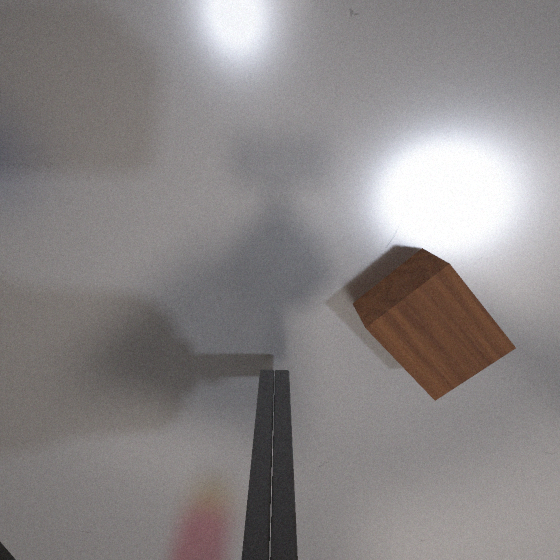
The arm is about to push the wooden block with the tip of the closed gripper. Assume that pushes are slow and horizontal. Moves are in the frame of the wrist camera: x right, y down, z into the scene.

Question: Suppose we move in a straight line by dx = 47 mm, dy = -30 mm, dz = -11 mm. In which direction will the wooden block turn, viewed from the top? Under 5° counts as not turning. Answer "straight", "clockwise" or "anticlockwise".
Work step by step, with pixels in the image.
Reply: The push goes from (274, 380) to (413, 303).
In the image, it goes mostly right.
The center of mass is at (428, 324).
The push's line passes above the center of mass.
Pushing right, above the center of mass, turns it clockwise.
Answer: clockwise

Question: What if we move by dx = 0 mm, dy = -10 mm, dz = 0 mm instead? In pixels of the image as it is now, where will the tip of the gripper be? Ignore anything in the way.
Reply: (274, 353)

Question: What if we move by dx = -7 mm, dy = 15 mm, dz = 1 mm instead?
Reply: (255, 420)

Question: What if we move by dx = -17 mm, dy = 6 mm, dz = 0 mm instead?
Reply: (229, 397)

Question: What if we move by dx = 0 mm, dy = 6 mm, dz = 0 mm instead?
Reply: (274, 396)

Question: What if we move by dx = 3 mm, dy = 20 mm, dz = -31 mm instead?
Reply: (281, 492)
